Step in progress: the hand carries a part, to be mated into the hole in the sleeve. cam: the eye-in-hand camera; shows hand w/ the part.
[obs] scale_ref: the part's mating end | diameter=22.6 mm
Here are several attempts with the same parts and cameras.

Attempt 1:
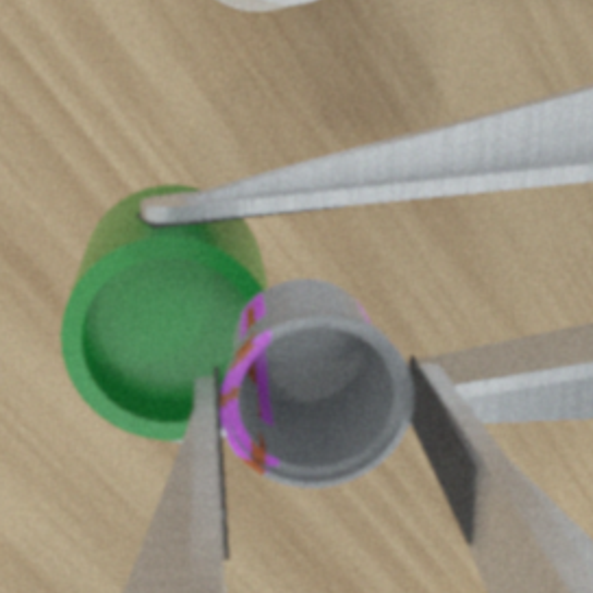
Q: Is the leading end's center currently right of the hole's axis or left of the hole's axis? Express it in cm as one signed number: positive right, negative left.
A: 2.22
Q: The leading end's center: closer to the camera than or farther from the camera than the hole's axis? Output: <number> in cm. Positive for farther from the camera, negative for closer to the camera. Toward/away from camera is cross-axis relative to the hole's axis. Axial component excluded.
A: -0.22
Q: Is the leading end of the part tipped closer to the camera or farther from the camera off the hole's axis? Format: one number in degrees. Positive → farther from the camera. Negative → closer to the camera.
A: -4
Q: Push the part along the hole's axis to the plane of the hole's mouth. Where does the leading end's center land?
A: (295, 318)

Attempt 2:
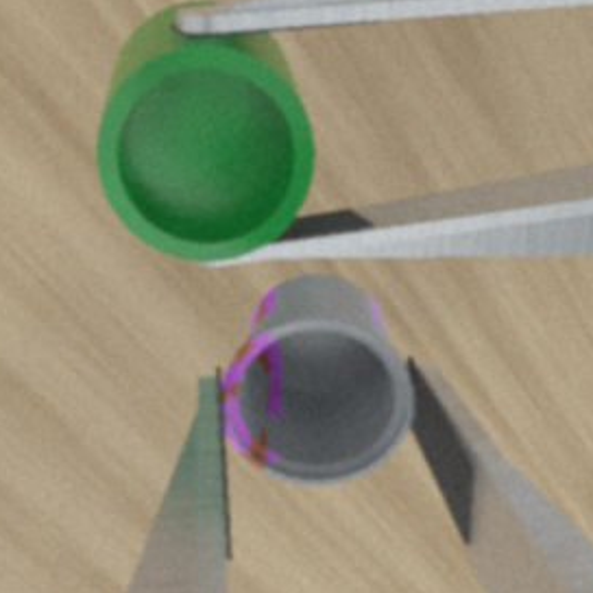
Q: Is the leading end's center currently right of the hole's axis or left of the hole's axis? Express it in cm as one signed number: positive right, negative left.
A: 1.33
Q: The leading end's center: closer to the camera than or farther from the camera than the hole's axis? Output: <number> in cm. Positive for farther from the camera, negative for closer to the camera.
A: 2.36
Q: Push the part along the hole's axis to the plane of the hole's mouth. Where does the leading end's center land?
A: (300, 271)

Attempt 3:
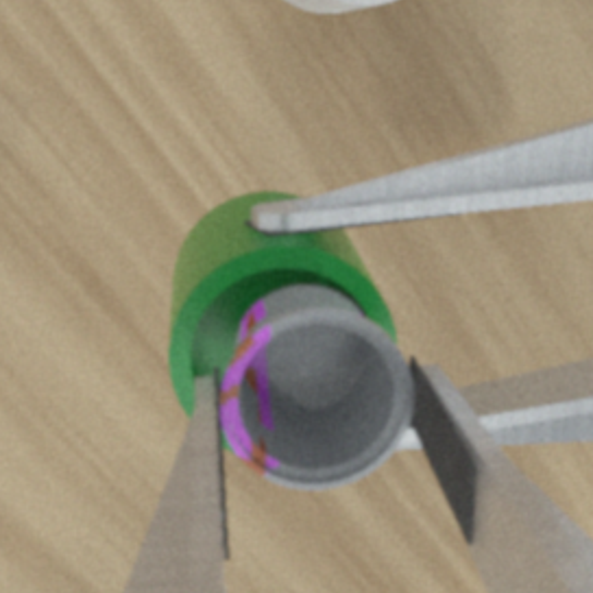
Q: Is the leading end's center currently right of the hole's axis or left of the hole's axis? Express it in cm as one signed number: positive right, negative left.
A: 0.33
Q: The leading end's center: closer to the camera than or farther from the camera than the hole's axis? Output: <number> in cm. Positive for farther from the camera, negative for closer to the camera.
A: -0.04
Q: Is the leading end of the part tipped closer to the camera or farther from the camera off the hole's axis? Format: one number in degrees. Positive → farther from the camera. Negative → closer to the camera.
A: 0
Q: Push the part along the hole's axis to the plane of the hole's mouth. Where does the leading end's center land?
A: (302, 351)

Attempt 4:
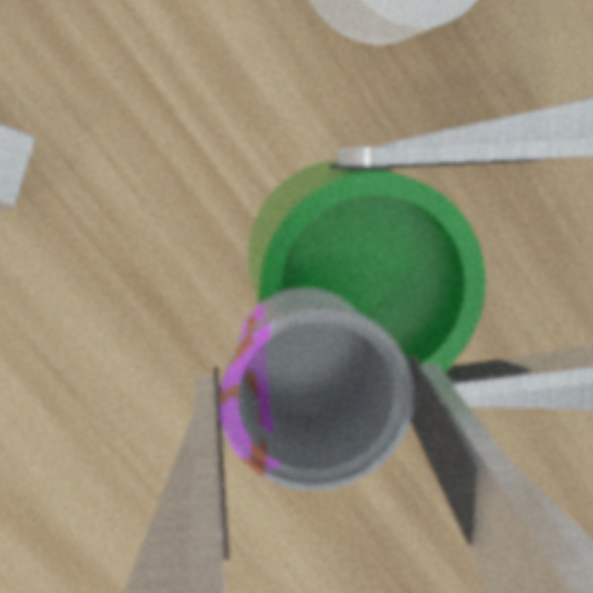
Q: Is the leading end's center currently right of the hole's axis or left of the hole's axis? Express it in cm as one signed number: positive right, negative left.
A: -1.19
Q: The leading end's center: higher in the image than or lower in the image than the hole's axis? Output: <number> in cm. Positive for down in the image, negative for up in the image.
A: 1.01
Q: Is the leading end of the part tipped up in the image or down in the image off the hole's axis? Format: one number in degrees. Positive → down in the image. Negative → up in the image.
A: -5
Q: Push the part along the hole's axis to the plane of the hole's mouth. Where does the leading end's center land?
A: (301, 350)

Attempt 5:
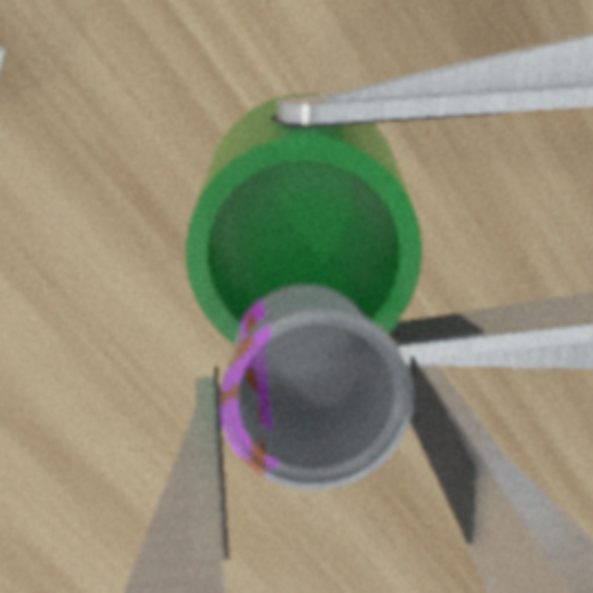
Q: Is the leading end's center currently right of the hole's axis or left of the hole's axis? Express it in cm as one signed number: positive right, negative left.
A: -0.01
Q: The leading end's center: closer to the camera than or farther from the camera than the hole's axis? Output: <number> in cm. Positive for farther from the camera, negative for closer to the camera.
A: 1.53
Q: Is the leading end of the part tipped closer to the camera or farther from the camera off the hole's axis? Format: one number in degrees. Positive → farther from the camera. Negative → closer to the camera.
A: 2
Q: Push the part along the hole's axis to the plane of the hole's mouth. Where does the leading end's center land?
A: (302, 347)

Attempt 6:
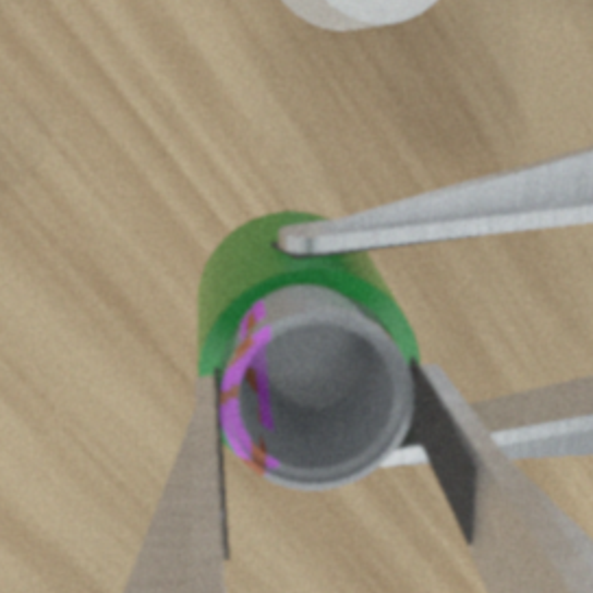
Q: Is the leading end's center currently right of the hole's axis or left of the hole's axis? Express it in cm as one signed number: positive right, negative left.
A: 0.00
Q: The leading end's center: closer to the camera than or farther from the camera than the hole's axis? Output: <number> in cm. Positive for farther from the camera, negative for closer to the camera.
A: -0.60
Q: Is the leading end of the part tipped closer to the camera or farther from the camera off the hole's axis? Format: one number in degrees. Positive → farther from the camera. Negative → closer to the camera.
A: 0
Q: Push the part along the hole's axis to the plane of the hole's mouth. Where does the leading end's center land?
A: (301, 345)

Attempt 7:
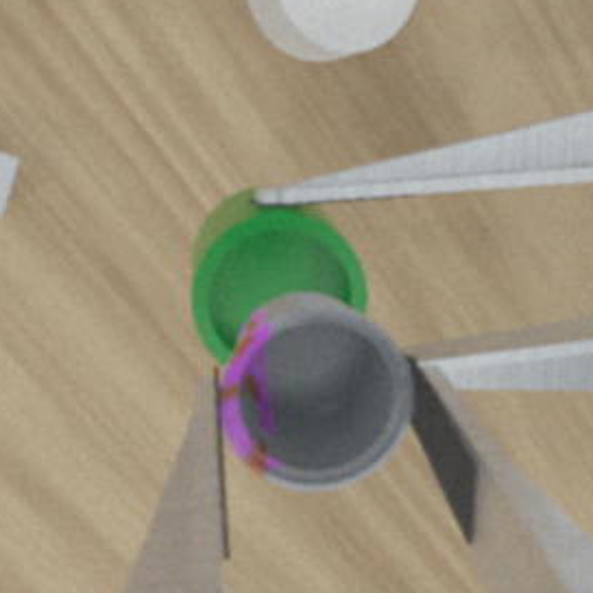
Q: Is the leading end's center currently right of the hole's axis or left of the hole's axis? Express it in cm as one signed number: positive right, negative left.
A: -0.01
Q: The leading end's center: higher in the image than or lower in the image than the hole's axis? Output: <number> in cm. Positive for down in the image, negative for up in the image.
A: -0.27
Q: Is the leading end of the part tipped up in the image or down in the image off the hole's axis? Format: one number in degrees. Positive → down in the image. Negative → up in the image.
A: 0
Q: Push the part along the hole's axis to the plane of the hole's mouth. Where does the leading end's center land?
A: (279, 288)

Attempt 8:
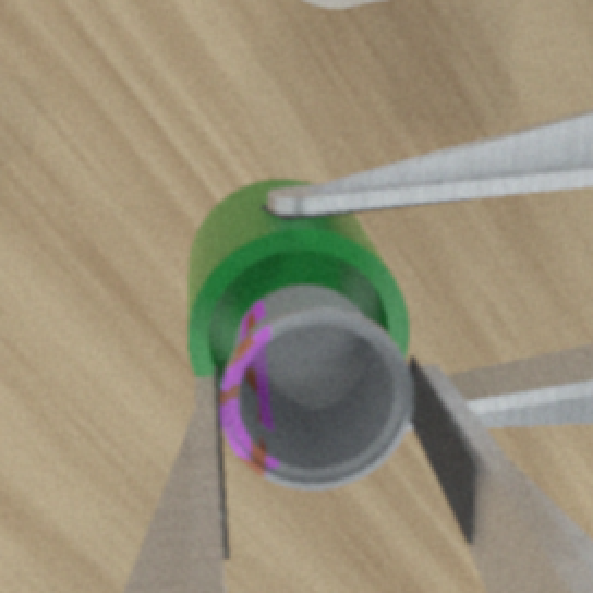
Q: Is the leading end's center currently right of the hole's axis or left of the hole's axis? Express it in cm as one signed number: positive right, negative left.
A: 0.00
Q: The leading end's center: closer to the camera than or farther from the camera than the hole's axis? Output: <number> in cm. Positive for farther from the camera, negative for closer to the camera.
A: 0.00
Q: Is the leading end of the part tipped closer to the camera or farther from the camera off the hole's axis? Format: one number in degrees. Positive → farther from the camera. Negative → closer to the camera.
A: 0
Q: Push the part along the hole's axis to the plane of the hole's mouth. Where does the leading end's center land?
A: (299, 339)
